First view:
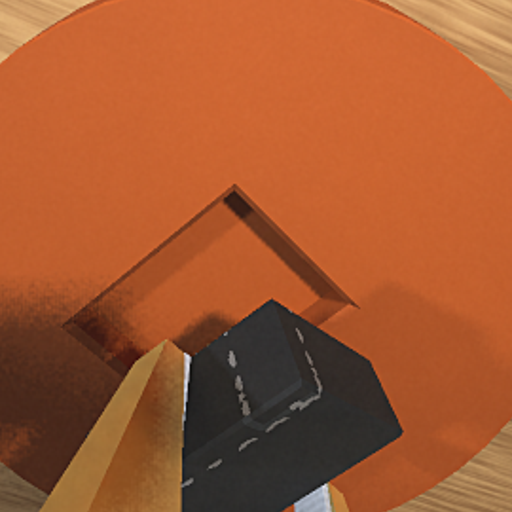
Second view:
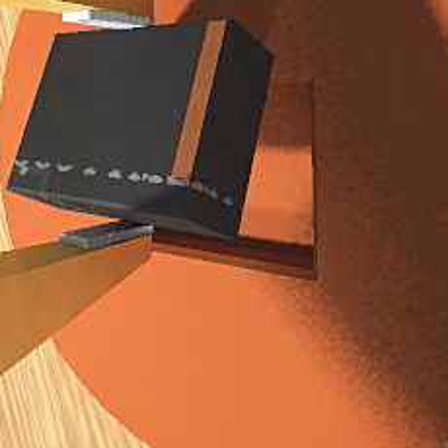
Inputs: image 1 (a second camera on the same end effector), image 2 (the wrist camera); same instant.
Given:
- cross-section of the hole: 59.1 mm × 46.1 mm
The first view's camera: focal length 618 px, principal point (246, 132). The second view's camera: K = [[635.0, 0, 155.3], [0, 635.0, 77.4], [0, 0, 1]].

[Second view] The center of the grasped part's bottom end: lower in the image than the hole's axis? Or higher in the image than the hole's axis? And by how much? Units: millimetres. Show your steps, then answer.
Leading end at (161, 138), hole at (208, 168)
Gap along the axis ≈ 19.9 mm
Pushed straight in, it lands at (207, 135)
Its miss has a component of 33.3 px up in the image
Scale that way ≈ 3.69 px/mm
Offset = 33.3 / 3.69 = 9.0 mm
=> higher, 9.0 mm

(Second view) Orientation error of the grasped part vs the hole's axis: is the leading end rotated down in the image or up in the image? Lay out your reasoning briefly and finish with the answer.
Leading end at (161, 138)
20 mm back along its center line: (109, 110)
If it were straight, that would be at (105, 142)
The difference has a component of 32.1 px up in the image
At about 4.42 px/mm, that's 32.1 / 4.42 = 7.3 mm
Its tail end leans asin(7.3 / 20) = 21° that way, so its leading end points down in the image
=> down

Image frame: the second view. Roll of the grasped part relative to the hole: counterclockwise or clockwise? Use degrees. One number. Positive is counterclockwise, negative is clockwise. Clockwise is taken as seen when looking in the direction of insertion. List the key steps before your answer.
Across its leading end, its midline runs from (140, 219) to (180, 63)
Matched to the hole, that would run from (142, 220) to (179, 63)
So it's rolled about 1° clockwise
=> -1

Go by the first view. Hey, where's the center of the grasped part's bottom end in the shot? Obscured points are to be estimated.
(233, 392)

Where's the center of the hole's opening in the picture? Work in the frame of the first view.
(210, 317)

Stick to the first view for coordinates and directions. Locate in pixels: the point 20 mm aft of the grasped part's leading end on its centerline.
(256, 476)

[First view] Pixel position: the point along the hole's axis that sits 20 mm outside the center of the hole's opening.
(206, 371)

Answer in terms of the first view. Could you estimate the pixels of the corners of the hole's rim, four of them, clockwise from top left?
(70, 326), (234, 193), (350, 308), (189, 423)

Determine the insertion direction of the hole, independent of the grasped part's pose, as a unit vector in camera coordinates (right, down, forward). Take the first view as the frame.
[-0.02, -0.36, 0.93]

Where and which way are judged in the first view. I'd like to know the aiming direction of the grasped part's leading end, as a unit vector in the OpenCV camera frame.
[-0.26, -0.59, 0.77]

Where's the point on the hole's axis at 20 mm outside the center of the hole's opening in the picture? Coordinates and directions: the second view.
(162, 175)

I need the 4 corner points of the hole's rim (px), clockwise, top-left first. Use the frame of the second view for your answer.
(127, 86), (307, 81), (310, 272), (128, 239)

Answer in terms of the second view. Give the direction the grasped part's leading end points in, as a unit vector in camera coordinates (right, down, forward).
[0.59, 0.39, 0.70]

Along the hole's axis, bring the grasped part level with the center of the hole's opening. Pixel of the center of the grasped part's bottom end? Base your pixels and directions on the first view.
(233, 337)
